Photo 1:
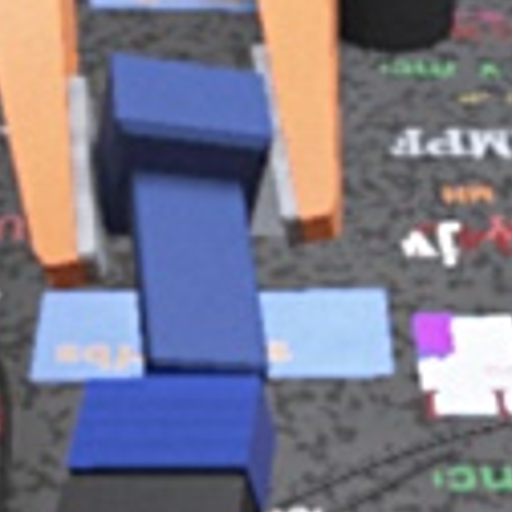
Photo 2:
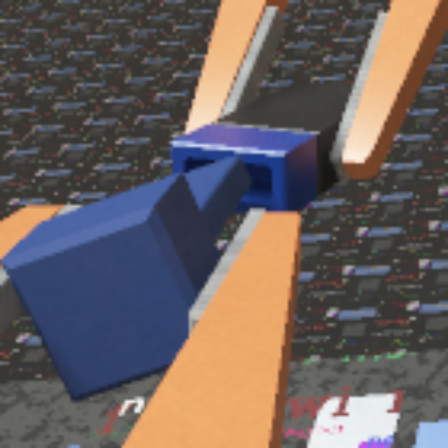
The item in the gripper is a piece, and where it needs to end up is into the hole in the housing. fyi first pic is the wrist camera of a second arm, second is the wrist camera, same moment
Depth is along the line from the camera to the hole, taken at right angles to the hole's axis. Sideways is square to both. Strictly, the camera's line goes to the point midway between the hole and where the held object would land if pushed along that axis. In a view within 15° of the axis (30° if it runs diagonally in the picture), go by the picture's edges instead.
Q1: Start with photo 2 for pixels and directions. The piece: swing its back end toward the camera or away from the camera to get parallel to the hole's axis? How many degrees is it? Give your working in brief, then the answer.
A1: Tip at (205, 182)
30 mm back along its center line: (138, 271)
If it were straight, that would be at (72, 259)
The difference has a component of 44.7 px toward the camera
At about 7.96 px/mm, that's 44.7 / 7.96 = 5.6 mm
Its back end leans asin(5.6 / 30) = 11° that way, so its tip points away from the camera
Answer: 11 deg away
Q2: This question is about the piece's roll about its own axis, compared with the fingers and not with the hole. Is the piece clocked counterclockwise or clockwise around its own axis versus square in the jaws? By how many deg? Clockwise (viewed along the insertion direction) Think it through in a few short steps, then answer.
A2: Across its tip, its midline runs from (200, 171) to (210, 194)
Square in the fingers, that would run from (204, 170) to (205, 195)
So it's rolled about 22° counterclockwise
Answer: 22 deg counterclockwise
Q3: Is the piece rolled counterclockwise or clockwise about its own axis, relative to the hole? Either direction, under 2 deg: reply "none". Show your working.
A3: Across its tip, its midline runs from (200, 171) to (210, 194)
Matched to the hole, that would run from (204, 170) to (205, 195)
So it's rolled about 22° counterclockwise
Answer: Counterclockwise
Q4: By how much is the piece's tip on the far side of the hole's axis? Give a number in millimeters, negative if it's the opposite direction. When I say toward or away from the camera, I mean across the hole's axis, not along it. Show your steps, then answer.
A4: Photo 2: tip at (205, 182), hole at (227, 180)
Photo 1: tip at (208, 380), hole at (185, 403)
Let g be the gap along the axis, d the offset away from photo 2's camera, and s the offset downward in photo 2
s ≈ -1.2 mm
In photo 2 it looks 2.6 mm out along the axis: 0.51 g + 0.86 d + 0.01 s = 2.6
In photo 1 it looks 2.6 mm out along the axis: 0.81 g - 0.14 d - 0.57 s = 2.6
Solving: g = 2.6 mm, d = 1.5 mm
Answer: +1.5
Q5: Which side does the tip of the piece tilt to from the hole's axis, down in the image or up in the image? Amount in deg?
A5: 9 deg up
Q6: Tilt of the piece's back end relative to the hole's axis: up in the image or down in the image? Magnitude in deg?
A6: 9 deg down
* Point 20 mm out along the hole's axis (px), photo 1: (215, 250)
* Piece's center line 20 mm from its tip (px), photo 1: (190, 238)
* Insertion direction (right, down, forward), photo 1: [-0.01, 0.81, -0.59]
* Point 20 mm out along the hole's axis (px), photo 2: (149, 227)
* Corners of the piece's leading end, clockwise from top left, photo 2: (162, 184), (238, 157), (248, 181), (173, 207)
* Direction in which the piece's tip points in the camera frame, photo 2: [-0.01, -0.27, 0.96]
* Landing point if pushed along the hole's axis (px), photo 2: (214, 177)
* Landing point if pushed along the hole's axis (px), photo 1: (204, 401)
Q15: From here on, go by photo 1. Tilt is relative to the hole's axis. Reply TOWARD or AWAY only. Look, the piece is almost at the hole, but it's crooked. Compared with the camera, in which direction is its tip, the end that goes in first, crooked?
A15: TOWARD
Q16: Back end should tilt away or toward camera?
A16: toward
